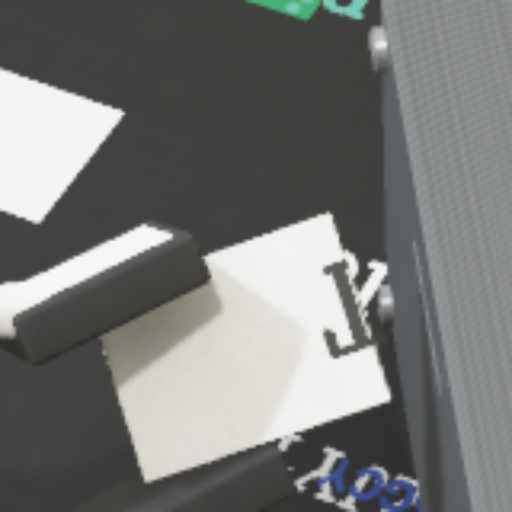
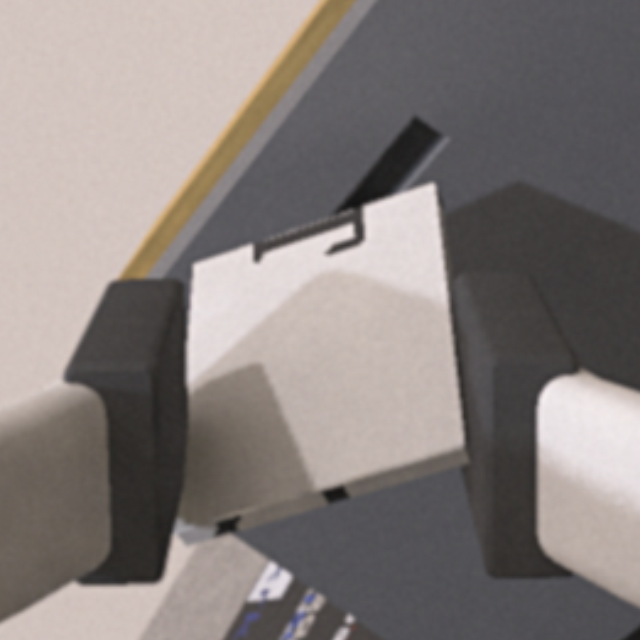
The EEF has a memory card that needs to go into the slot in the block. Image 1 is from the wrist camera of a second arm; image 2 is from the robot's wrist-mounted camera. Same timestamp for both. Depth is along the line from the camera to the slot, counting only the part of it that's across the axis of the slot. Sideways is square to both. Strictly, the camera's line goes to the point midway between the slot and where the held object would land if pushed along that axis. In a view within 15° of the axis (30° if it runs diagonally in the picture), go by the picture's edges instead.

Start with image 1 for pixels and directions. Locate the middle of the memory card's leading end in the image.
[361, 306]
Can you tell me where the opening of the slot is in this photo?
[425, 308]
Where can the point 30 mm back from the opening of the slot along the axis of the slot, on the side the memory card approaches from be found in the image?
[182, 333]
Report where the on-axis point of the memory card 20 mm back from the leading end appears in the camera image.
[208, 358]
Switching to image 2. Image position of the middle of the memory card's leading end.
[316, 231]
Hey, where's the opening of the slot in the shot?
[358, 214]
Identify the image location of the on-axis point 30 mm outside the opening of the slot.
[270, 406]
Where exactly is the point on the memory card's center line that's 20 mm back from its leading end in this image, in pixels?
[319, 385]
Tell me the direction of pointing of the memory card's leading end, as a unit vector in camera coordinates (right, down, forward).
[-0.01, -0.57, 0.82]
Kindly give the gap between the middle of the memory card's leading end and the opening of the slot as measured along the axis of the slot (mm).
8.0
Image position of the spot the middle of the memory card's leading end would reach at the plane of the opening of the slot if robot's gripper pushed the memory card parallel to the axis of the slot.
[338, 186]
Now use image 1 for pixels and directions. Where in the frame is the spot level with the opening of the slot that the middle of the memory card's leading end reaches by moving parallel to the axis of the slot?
[427, 299]
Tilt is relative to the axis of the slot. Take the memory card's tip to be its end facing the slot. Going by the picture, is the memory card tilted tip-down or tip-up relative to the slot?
tip-up
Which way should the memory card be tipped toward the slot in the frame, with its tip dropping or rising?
dropping
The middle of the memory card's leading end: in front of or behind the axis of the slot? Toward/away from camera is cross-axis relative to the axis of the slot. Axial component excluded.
in front
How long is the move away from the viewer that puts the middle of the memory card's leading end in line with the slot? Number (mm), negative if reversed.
3.3
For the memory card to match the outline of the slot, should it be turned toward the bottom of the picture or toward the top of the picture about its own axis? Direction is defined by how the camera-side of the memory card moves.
up
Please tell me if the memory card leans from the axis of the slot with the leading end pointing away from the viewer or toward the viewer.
toward
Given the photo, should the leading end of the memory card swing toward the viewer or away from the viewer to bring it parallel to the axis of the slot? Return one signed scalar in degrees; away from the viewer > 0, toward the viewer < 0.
11
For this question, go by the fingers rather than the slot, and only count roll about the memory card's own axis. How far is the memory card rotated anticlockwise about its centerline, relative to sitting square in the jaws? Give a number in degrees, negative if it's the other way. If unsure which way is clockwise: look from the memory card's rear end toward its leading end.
22
